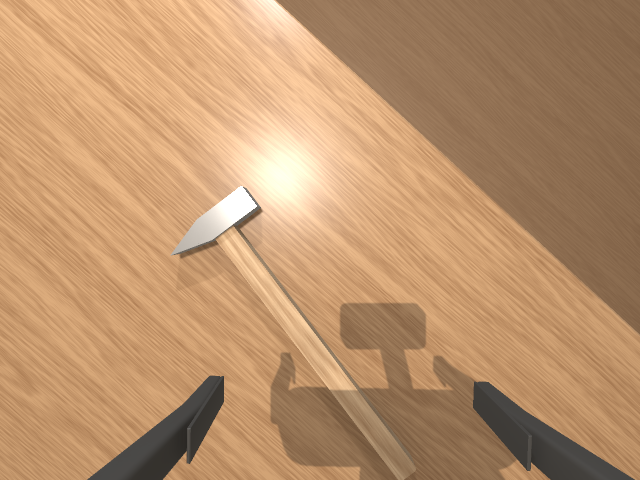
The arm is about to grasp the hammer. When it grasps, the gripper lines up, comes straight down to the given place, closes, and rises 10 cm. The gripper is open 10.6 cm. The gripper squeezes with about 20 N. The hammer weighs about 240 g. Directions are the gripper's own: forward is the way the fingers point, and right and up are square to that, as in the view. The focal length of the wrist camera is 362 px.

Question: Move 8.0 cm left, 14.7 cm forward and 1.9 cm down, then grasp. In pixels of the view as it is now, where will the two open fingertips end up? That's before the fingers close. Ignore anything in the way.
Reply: [173, 331] and [300, 334]

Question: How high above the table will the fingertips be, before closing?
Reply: 0.7 cm

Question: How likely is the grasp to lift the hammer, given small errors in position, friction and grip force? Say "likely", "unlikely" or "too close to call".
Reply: unlikely

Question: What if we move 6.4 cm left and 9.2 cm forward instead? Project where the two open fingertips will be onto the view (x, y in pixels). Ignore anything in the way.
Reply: [164, 327] and [320, 330]

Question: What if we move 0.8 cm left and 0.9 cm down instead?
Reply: [204, 410] and [453, 415]

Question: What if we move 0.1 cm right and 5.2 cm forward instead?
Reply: [249, 348] and [436, 352]

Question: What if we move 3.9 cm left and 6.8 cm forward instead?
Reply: [189, 338] and [362, 342]

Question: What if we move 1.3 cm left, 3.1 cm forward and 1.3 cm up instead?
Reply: [215, 336] and [423, 341]

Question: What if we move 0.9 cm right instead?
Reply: [246, 389] and [495, 395]

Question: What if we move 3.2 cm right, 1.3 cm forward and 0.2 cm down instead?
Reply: [300, 381] and [529, 386]

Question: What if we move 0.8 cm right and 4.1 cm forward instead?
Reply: [259, 355] and [456, 360]
